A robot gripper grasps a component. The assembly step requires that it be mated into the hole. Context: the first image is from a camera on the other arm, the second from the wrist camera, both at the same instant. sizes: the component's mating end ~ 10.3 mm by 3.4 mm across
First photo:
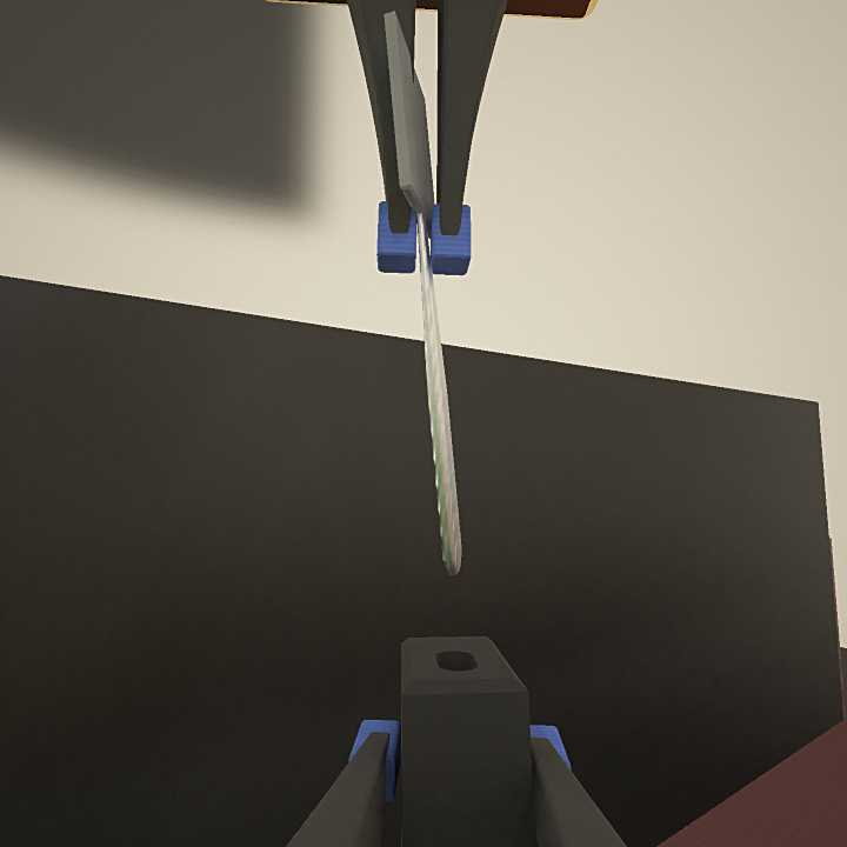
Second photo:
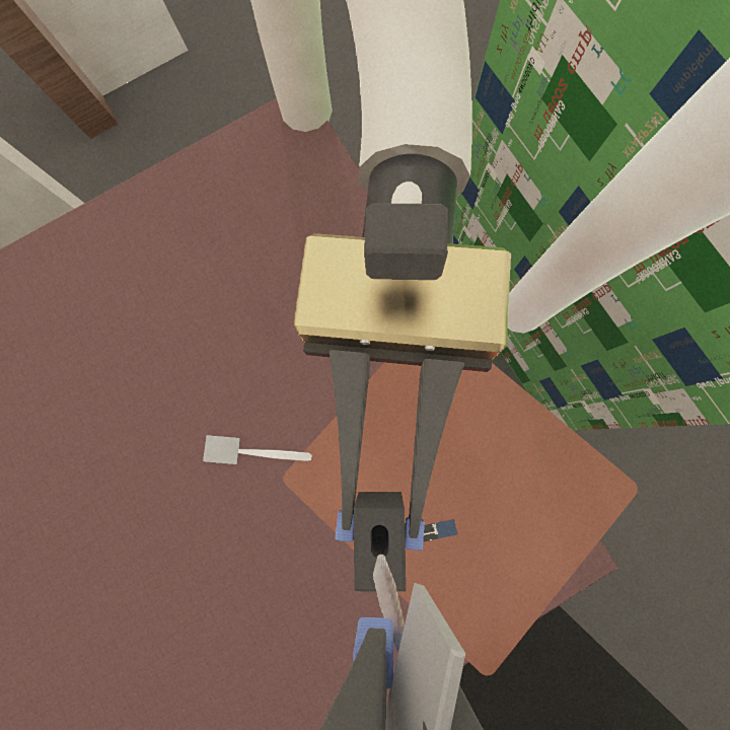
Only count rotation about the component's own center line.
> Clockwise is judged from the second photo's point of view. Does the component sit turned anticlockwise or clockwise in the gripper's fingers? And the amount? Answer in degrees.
clockwise, 15 deg

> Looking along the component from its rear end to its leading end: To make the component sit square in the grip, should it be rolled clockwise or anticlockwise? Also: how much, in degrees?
anticlockwise, 15 deg

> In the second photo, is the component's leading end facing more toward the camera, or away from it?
away
